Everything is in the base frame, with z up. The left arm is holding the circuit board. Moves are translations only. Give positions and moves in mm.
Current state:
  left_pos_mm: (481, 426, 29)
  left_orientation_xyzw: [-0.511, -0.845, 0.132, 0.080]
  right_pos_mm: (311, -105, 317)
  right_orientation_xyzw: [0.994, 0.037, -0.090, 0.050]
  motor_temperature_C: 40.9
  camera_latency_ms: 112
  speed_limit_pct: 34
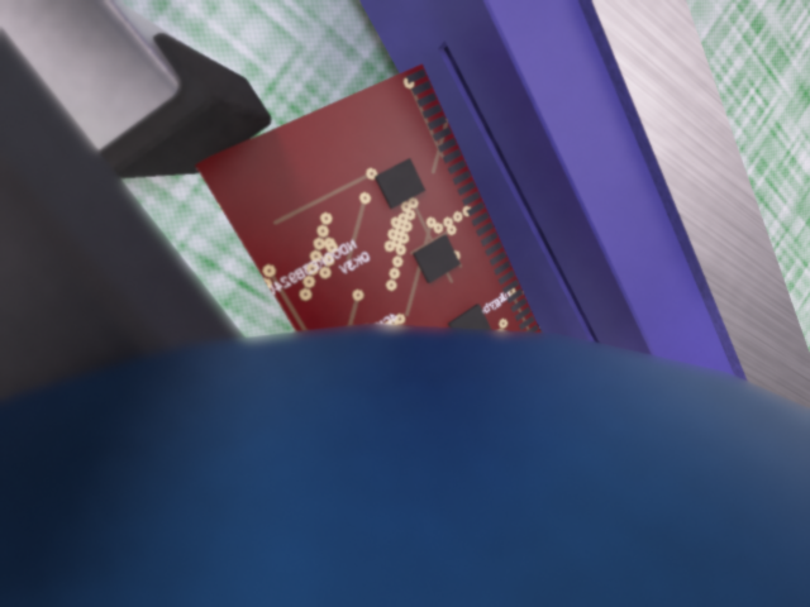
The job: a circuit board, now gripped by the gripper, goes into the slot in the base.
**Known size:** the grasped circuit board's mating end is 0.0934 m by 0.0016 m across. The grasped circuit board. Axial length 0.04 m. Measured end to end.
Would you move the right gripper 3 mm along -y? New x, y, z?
(311, -108, 317)
